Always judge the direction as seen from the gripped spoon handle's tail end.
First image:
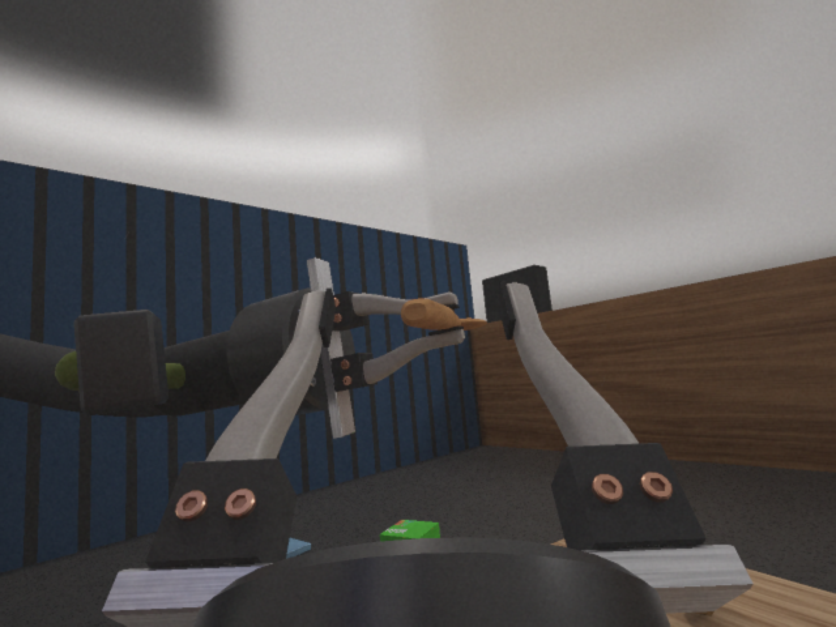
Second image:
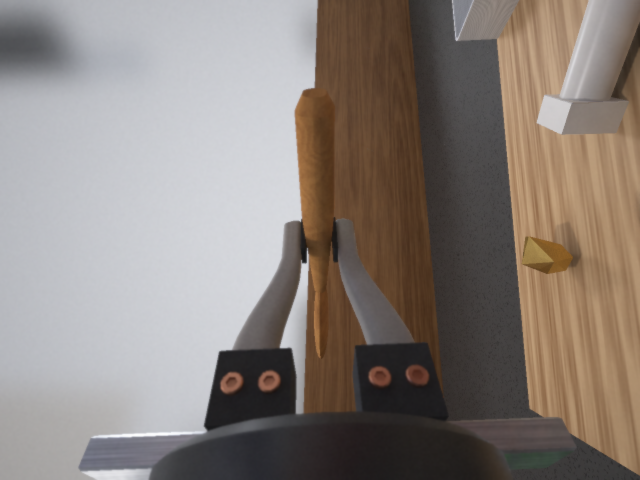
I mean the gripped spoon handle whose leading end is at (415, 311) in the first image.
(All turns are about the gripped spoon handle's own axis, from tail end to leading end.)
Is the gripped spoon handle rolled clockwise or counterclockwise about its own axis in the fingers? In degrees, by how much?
4.9° counterclockwise
